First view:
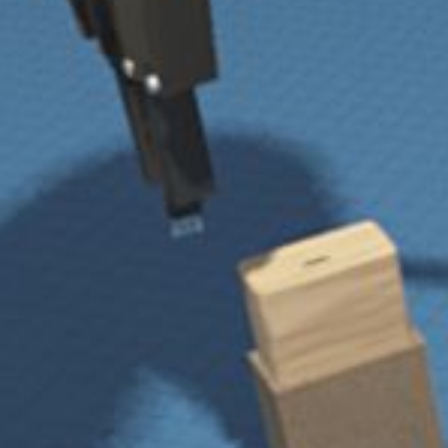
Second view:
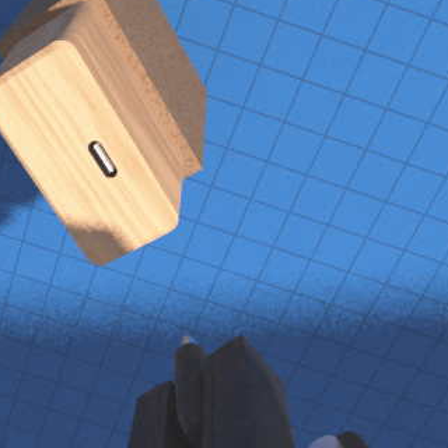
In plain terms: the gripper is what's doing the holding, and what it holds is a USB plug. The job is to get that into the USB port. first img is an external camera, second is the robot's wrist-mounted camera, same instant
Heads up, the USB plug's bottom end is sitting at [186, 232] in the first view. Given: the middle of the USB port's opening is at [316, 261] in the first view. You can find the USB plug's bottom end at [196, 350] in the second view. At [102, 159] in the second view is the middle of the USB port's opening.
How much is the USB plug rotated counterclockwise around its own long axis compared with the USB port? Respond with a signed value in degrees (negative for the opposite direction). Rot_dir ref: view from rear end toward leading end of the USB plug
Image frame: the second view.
8

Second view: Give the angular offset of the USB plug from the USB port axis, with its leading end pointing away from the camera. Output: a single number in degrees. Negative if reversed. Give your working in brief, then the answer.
If it were straight, the USB plug would be seen about 33° from end-on
It's seen about 24° from end-on
Its rear end leans 33 - 24 = 9° toward the camera, so its leading end points away from the camera
Answer: 9

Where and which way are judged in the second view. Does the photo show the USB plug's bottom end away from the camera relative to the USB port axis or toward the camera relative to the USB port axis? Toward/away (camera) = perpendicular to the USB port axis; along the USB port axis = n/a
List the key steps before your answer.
The second view: leading end at [196, 350], USB port at [102, 159]
The first view: leading end at [186, 232], USB port at [316, 261]
Let g be the gap along the axis, d the offset away from the second view's camera, and s the offset to the right in the second view
s ≈ 25.1 mm
In the second view it looks 30.0 mm out along the axis: 0.37 g + 0.91 d - 0.16 s = 30.0
In the first view it looks 16.2 mm out along the axis: 0.87 g + 0.21 d - 0.44 s = 16.2
Solving: g = 24.7 mm, d = 27.3 mm
Answer: away

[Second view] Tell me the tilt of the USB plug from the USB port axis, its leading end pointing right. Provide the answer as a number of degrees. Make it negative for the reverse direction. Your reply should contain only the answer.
-3
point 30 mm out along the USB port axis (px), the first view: [298, 178]
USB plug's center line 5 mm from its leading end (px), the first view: [185, 218]
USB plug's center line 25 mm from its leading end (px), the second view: [203, 408]
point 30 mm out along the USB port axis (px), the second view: [83, 220]
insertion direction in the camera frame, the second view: [0.12, -0.57, 0.81]
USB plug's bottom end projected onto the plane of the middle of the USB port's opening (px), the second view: [199, 291]
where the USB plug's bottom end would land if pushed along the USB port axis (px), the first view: [204, 301]
